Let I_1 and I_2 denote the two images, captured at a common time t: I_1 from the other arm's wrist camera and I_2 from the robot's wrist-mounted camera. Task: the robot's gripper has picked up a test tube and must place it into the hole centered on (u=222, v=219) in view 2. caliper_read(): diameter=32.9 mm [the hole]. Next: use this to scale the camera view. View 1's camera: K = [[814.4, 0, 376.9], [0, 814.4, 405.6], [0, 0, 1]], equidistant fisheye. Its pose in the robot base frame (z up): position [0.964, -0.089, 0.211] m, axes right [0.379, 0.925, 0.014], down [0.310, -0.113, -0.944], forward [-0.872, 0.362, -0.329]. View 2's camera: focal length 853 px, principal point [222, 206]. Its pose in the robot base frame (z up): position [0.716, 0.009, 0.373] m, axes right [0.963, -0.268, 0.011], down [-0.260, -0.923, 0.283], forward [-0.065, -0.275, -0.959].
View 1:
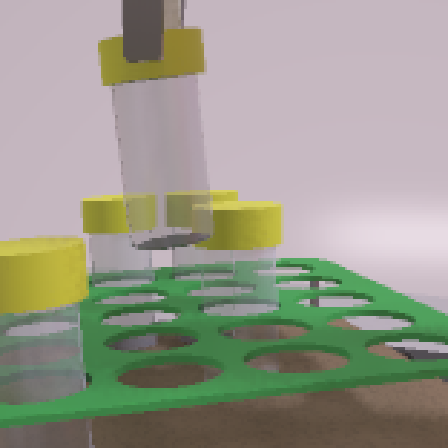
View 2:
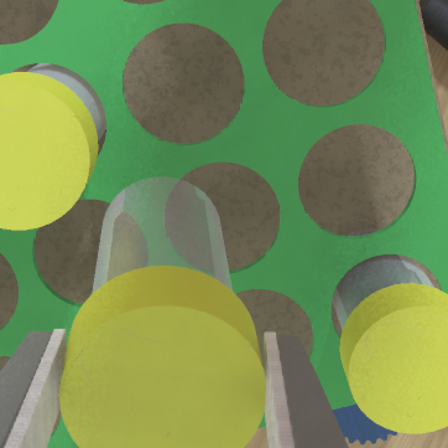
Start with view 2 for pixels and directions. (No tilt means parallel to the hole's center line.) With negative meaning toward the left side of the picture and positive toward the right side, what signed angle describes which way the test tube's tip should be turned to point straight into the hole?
+4°
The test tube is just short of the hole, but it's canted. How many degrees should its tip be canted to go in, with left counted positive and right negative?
-4°
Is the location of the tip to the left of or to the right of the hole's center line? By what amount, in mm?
15.6 mm left
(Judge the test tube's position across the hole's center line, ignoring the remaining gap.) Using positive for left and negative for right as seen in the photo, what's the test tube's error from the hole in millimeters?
+15.6 mm
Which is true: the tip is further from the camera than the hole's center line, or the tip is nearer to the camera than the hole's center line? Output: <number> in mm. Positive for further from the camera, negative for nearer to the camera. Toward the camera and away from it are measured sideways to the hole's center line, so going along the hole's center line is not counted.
-5.3
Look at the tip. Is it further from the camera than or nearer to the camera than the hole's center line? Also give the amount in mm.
5.3 mm nearer
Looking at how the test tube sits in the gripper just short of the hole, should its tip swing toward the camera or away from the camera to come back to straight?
Its tip should swing 5° away from the camera.
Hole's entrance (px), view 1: [152, 339]
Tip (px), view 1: [173, 241]
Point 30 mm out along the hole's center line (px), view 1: [147, 249]
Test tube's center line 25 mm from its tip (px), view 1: [164, 169]
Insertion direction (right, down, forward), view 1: [-0.01, 0.94, 0.33]
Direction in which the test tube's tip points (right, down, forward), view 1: [0.07, 0.92, 0.39]
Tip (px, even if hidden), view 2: [161, 231]
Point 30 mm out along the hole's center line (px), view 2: [223, 255]
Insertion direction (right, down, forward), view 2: [-0.01, -0.28, 0.96]
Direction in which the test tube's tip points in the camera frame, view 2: [-0.07, -0.37, 0.93]
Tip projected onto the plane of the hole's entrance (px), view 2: [168, 197]
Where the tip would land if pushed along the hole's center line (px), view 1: [177, 327]
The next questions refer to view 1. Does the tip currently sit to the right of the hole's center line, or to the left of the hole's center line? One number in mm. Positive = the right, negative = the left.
8.6
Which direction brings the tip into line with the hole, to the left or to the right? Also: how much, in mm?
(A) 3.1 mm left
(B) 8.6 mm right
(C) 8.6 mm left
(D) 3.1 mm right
C
